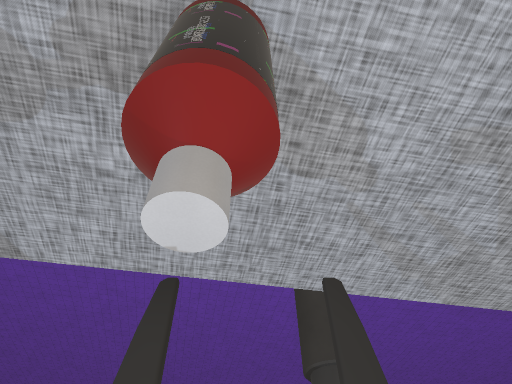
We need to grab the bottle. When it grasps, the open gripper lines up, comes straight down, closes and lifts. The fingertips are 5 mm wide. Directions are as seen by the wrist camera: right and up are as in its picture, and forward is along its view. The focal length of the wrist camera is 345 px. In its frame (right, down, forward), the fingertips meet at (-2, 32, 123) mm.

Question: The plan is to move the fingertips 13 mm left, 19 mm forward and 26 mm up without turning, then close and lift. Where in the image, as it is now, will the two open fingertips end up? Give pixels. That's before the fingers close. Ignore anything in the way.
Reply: (157, 206) and (281, 206)

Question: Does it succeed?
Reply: No

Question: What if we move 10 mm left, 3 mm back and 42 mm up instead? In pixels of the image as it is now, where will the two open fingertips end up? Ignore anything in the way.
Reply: (147, 160) and (294, 161)

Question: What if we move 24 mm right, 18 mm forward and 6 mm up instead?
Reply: (248, 255) and (373, 255)
